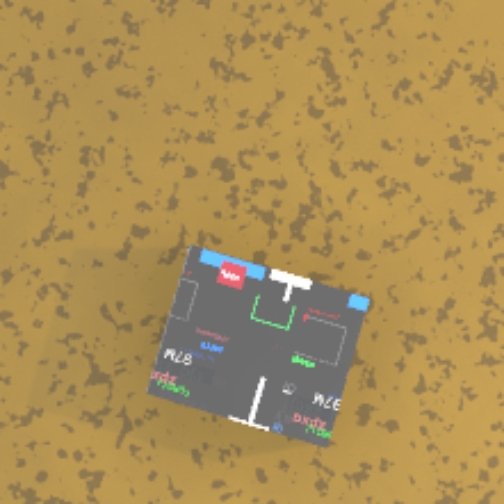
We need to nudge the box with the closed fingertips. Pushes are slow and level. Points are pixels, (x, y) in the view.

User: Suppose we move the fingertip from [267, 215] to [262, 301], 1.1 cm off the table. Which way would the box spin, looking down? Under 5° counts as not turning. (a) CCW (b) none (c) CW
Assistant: b
